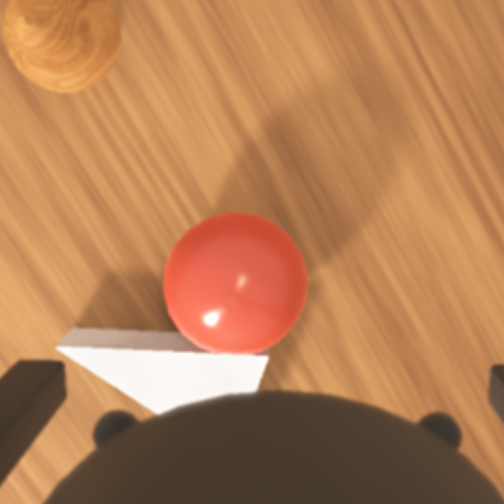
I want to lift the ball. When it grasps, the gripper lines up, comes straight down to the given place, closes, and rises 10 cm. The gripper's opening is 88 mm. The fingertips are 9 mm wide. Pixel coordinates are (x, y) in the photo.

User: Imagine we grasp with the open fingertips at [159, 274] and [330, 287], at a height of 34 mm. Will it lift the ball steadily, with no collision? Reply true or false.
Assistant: true
